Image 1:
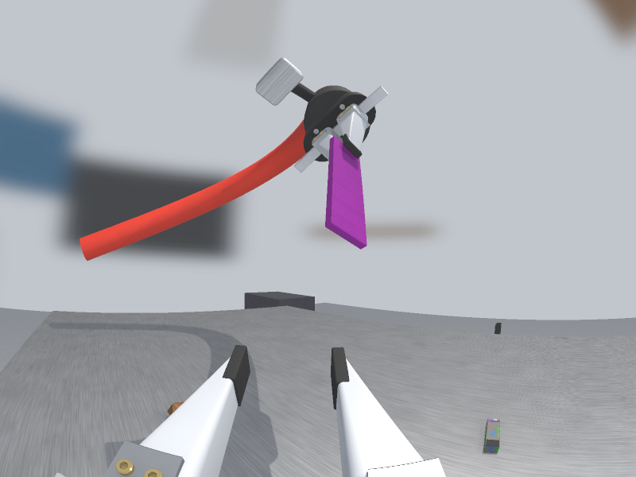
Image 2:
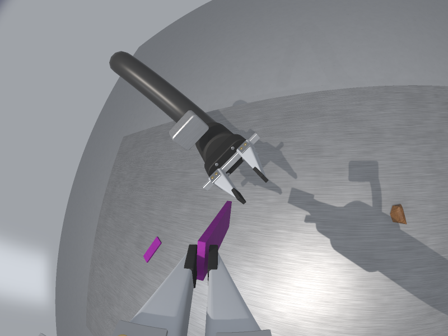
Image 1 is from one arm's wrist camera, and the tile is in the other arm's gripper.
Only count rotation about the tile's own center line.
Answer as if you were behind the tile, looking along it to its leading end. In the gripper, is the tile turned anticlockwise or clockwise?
clockwise

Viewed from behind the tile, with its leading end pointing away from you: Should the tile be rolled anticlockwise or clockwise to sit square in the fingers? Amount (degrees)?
anticlockwise, 5 degrees

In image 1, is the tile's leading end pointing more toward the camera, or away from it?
toward

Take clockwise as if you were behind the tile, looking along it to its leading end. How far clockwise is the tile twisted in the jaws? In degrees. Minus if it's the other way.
5
